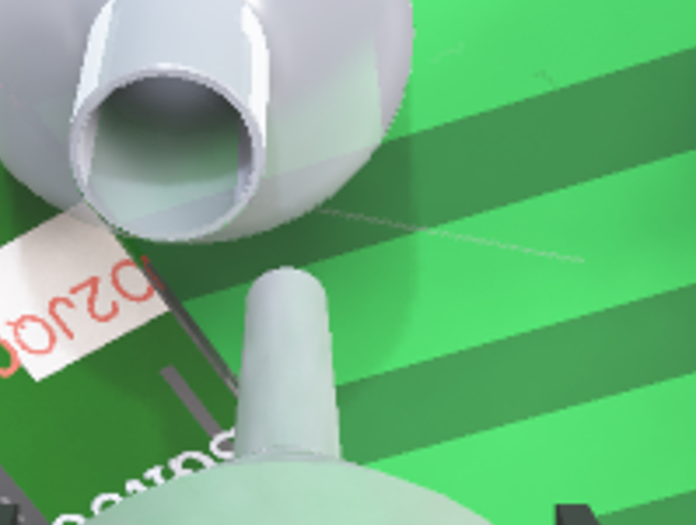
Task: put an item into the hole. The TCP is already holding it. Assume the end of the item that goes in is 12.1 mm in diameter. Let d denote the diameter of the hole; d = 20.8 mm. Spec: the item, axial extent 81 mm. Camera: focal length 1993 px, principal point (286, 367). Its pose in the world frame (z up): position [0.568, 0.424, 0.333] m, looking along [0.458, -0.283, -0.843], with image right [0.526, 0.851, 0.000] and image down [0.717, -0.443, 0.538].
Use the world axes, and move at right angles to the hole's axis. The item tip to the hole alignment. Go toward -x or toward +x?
-x
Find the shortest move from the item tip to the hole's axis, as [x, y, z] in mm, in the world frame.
[-22.1, -3.1, 0.0]
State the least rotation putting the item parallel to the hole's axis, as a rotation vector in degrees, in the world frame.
[0, 0, 0]
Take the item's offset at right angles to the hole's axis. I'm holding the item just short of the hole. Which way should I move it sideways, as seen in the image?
Left.
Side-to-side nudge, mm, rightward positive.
-15.3 mm
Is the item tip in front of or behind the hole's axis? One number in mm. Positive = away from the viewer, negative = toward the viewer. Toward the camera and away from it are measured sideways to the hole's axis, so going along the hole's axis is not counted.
+16.2
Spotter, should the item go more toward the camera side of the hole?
Yes
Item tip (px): (286, 302)
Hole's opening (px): (166, 156)
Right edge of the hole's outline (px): (253, 161)
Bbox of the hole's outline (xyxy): [78, 76, 253, 233]
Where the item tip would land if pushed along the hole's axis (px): (286, 281)
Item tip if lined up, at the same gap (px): (164, 176)
